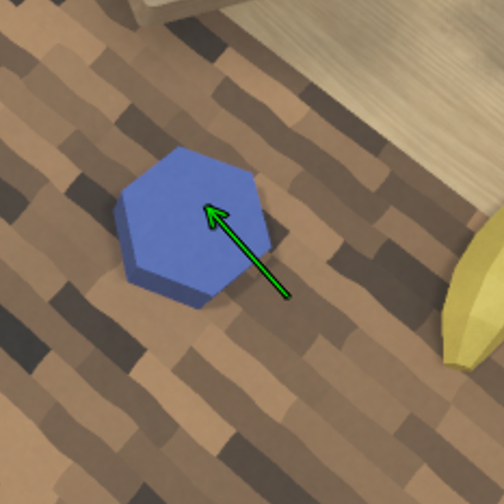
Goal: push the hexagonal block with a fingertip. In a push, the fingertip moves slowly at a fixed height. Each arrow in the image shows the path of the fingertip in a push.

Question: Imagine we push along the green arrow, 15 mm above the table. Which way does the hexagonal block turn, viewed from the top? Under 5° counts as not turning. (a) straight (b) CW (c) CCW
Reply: c
